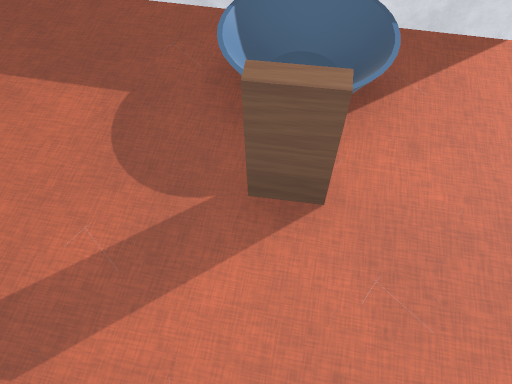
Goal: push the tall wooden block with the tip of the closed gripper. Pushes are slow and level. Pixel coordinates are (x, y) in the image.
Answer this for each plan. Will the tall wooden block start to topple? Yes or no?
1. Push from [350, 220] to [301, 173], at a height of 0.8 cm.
No
